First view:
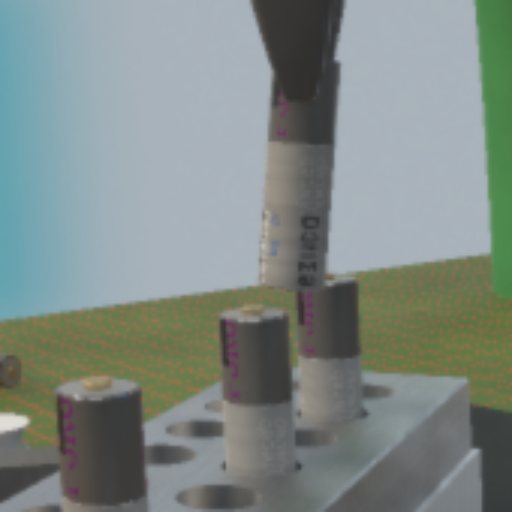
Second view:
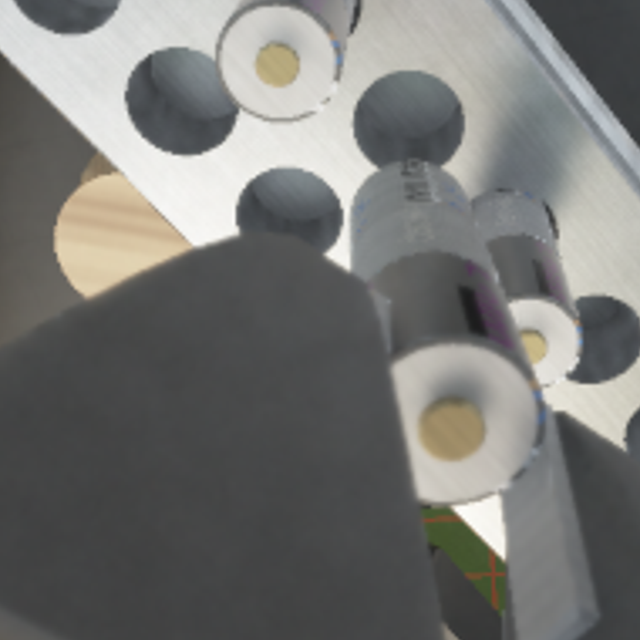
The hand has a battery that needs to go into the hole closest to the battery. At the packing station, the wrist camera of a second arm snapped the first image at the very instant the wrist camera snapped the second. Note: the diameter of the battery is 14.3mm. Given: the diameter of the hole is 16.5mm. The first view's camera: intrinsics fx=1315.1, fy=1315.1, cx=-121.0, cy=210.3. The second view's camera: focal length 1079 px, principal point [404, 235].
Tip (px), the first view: [291, 285]
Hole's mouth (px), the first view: [298, 437]
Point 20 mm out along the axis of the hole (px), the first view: [294, 350]
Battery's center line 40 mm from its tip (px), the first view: [303, 105]
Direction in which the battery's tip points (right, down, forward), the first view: [-0.03, 0.99, 0.11]
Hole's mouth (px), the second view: [408, 124]
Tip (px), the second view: [410, 218]
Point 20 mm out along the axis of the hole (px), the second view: [409, 174]
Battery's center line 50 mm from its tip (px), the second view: [450, 425]
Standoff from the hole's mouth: 0.0346 m
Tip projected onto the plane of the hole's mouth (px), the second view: [408, 124]
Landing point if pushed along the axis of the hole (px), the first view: [299, 437]
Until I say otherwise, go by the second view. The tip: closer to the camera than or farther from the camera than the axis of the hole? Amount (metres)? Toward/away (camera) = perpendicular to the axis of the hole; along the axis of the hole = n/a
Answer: 0.0000 m
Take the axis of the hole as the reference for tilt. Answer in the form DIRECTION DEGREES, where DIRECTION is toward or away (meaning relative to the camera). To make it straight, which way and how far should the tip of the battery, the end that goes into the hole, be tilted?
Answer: toward 5.8
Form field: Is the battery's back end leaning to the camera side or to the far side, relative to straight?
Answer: The back end leans 5.8° to the camera side.
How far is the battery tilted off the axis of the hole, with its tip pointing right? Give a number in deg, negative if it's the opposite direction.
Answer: -3.2
